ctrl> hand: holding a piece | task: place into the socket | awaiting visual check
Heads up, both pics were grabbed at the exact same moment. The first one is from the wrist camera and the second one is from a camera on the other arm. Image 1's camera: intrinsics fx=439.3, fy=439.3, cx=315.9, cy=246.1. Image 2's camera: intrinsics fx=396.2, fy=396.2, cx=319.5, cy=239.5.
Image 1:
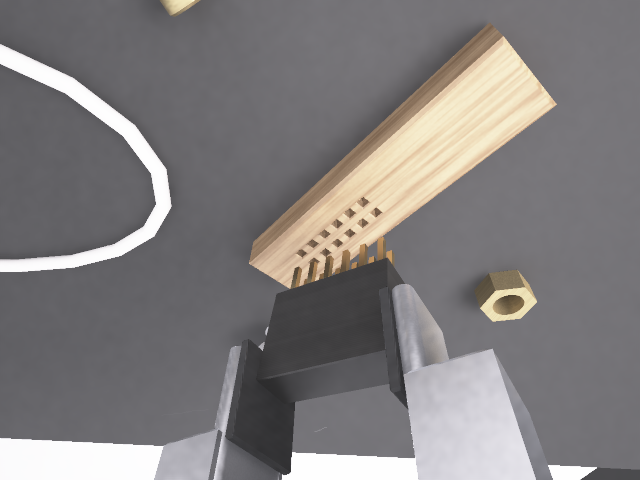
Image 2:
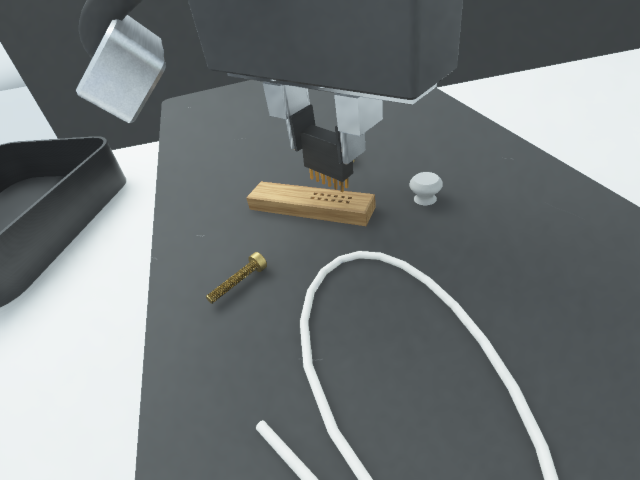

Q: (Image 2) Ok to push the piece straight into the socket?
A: Not yet. Tilt the piece's rear end 3° to the left and 5° away from the viewer, pivoting on its leading end. Roll it 17° anticlockwise, as seen from its rear end. Move the piece 1 mm toward the viewer. Then slide it straight in.
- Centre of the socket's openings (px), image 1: [337, 234]
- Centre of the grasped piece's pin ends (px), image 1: [342, 261]
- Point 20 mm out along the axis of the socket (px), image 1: [338, 285]
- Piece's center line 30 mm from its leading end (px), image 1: [332, 357]
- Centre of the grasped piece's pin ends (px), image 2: [329, 183]
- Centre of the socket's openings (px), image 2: [331, 197]
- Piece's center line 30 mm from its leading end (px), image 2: [326, 143]
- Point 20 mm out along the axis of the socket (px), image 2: [327, 172]
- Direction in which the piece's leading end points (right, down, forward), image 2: [0.07, 0.71, 0.70]
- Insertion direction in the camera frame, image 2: [0.13, 0.76, 0.64]
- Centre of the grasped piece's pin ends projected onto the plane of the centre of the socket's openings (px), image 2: [330, 196]
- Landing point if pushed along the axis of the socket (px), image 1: [342, 235]
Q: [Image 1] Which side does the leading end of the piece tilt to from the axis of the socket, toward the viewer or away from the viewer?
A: Toward
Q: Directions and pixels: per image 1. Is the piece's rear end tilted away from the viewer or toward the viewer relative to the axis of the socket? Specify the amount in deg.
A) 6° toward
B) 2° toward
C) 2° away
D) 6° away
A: C
